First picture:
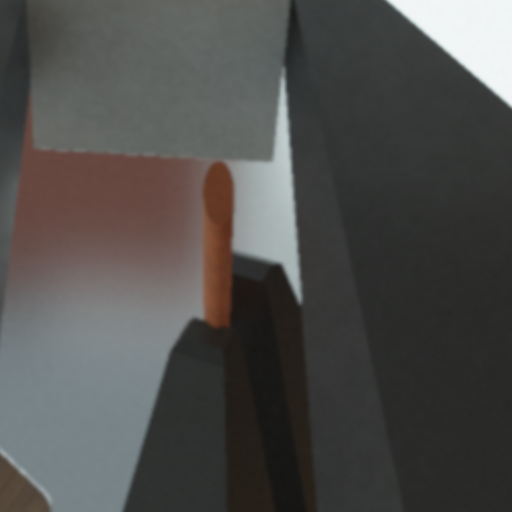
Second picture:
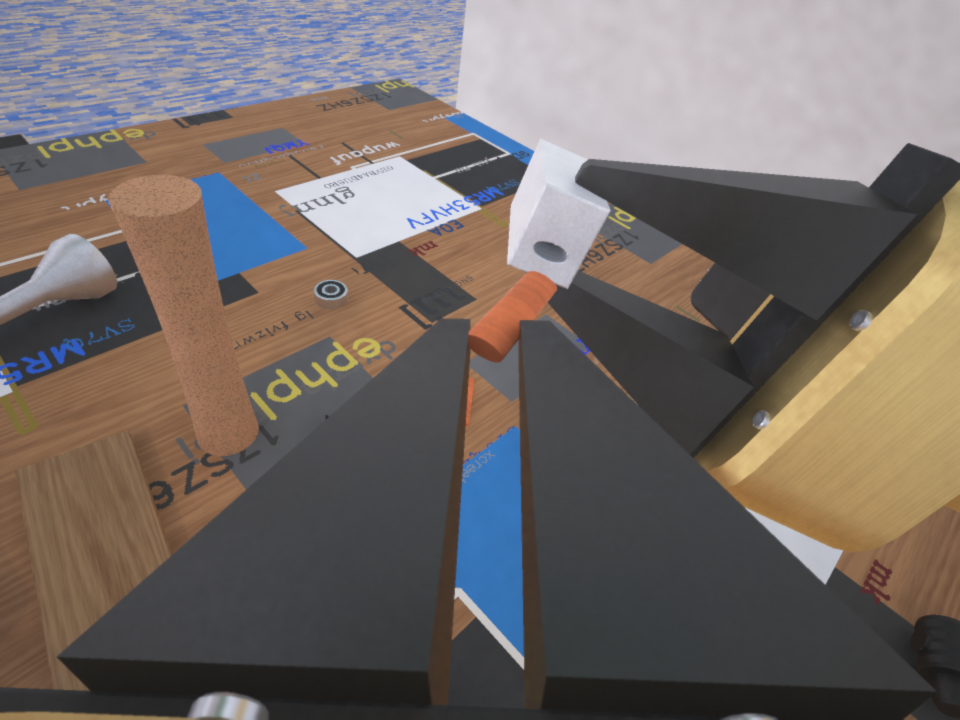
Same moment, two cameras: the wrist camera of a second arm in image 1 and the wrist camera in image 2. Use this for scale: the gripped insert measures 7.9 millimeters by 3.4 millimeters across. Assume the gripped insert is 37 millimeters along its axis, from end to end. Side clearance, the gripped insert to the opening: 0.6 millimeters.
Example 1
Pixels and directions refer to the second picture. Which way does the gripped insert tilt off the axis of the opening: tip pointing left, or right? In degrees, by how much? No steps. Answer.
17° right
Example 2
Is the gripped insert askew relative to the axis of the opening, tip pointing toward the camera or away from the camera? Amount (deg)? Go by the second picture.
8° away
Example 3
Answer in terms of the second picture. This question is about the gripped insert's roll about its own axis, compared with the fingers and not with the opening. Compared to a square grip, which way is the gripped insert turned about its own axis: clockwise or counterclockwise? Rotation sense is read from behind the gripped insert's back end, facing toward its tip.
Clockwise
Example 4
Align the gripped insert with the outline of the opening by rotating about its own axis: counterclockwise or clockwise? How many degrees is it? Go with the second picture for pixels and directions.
2° counterclockwise
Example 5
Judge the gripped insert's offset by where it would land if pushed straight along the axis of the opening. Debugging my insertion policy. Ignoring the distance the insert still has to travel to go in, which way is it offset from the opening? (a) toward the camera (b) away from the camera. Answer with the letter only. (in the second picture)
b
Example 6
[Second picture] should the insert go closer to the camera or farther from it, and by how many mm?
closer to the camera, 2 mm
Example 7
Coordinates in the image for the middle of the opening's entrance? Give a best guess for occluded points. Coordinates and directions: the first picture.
(196, 107)
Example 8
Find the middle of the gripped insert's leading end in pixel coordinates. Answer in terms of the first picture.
(218, 192)
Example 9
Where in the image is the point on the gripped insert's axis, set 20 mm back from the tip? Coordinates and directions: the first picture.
(217, 276)
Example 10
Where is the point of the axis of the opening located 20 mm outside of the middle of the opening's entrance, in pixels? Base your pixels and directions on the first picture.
(188, 252)
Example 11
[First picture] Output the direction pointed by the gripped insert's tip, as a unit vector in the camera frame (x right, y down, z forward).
[-0.03, -0.60, -0.80]
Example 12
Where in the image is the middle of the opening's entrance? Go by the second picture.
(550, 252)
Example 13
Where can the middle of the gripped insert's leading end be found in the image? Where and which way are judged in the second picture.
(541, 281)
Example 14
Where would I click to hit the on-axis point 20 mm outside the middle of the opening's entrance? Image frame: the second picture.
(554, 288)
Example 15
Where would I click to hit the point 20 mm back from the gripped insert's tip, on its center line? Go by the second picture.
(514, 312)
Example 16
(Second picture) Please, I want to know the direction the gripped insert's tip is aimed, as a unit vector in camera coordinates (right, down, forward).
[0.37, -0.43, 0.82]
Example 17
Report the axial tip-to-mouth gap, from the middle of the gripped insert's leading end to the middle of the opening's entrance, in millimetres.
12
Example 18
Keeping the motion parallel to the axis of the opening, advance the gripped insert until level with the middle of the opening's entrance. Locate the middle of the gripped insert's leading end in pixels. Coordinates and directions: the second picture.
(540, 260)
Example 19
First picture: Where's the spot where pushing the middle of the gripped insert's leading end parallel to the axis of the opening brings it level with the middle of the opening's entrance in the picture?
(225, 100)
